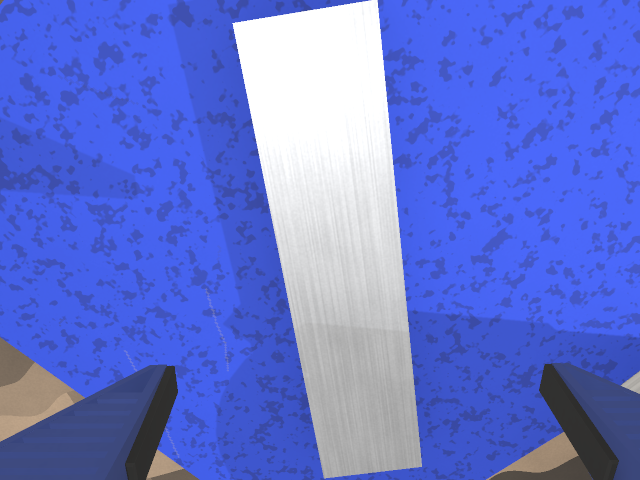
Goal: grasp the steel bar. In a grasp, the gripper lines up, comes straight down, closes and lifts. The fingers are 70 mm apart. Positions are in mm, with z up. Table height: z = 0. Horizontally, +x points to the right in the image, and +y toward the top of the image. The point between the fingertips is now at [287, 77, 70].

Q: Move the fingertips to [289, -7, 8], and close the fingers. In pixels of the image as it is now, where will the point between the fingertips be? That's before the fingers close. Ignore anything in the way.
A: [342, 455]

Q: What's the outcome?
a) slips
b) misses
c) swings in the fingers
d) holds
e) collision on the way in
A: c
